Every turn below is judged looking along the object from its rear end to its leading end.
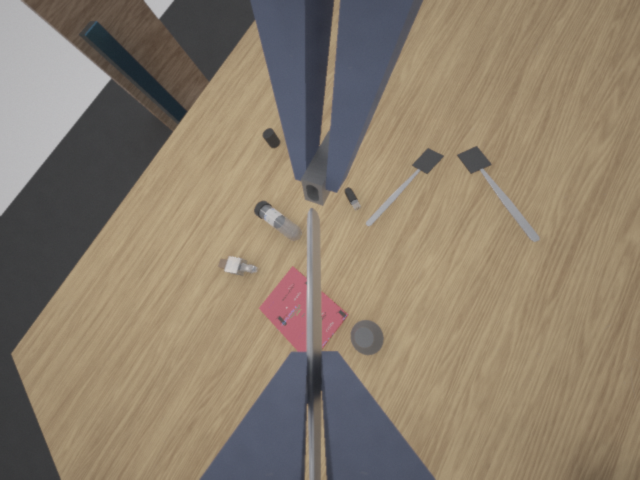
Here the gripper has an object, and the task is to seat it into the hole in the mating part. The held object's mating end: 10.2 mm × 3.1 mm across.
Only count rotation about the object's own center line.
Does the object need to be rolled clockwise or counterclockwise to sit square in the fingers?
clockwise

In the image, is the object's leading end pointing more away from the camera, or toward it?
away

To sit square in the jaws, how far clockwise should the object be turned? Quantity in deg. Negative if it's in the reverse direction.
28.7
